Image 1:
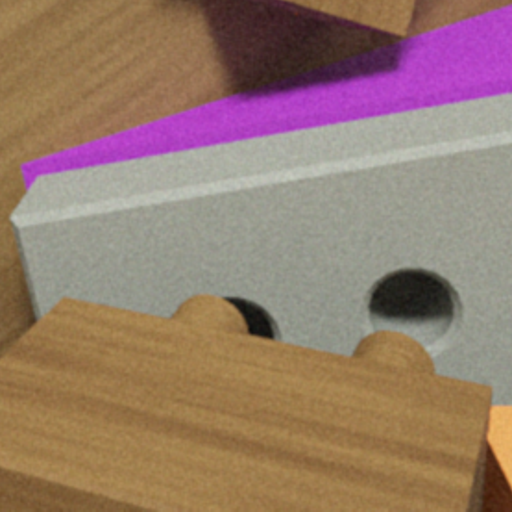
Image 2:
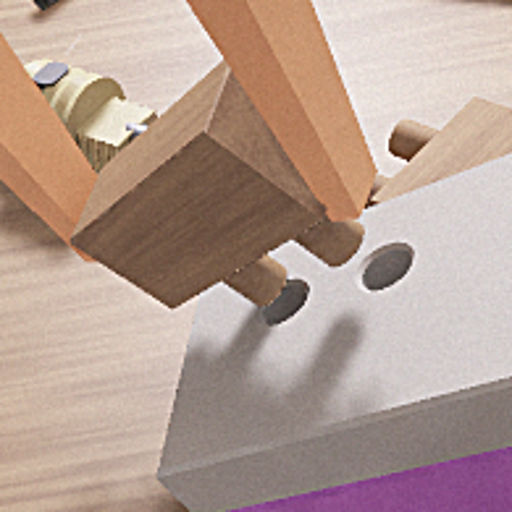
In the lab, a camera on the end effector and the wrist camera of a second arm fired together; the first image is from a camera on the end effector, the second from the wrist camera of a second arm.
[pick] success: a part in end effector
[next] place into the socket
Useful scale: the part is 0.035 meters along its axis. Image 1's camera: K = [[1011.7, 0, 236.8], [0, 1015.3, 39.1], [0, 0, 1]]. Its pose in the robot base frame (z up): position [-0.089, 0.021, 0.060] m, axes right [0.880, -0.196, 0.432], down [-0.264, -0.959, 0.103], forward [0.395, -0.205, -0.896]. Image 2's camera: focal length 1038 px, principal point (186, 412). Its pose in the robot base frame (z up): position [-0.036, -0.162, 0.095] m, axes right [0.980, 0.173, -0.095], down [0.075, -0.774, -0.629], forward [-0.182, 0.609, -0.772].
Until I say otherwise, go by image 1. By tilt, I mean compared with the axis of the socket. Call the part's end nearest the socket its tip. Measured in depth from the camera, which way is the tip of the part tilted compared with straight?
Toward the camera
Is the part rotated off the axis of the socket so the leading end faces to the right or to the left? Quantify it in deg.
right, 17.9°
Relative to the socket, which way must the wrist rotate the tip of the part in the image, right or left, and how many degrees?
Left, 17.9 degrees
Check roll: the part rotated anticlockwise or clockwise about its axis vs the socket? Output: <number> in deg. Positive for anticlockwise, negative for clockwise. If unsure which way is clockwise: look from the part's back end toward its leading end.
-11.9
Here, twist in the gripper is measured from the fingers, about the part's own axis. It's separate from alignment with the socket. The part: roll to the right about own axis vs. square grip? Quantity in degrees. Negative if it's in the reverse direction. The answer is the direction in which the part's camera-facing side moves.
-1.0
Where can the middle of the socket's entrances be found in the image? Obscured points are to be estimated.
(321, 328)
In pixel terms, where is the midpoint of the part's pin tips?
(301, 345)
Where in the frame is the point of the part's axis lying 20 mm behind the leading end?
(232, 471)
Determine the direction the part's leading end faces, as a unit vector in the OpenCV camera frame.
[0.35, -0.27, 0.90]
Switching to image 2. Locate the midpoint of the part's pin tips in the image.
(309, 268)
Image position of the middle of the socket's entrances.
(331, 284)
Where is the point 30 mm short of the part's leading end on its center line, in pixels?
(169, 168)
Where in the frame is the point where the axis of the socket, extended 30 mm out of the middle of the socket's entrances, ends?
(238, 157)
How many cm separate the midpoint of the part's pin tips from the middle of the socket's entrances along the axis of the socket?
0.43 cm
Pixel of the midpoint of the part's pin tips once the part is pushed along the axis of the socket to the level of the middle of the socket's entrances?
(321, 285)
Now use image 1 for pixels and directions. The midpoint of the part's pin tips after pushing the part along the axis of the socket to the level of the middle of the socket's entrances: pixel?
(301, 325)
